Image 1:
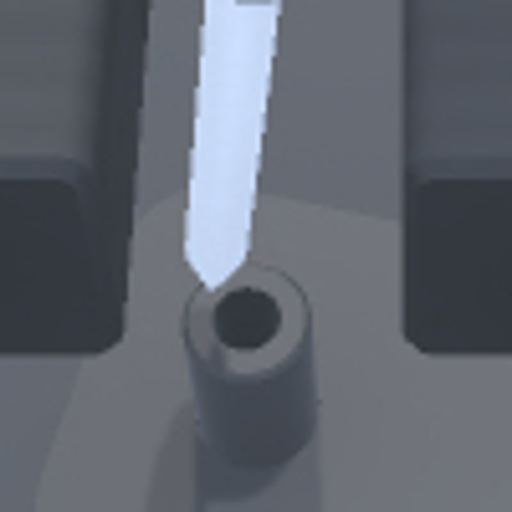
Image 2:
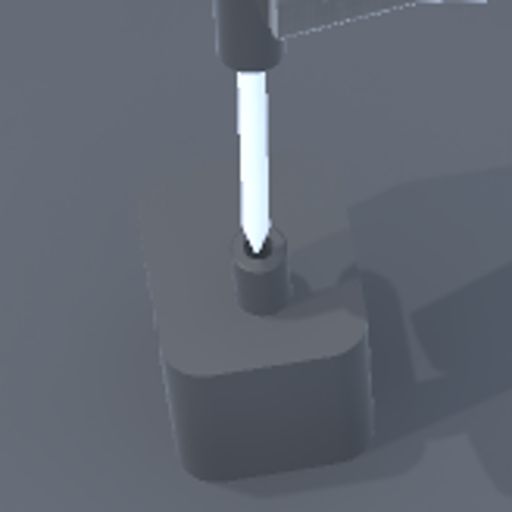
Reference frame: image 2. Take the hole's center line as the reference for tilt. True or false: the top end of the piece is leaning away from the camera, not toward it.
True

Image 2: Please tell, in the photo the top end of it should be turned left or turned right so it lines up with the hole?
left

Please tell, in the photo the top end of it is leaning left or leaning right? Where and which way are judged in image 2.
right

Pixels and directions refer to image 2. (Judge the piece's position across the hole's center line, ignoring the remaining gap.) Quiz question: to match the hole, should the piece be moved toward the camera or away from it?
Away from it

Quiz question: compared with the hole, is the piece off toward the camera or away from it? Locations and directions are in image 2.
Toward it
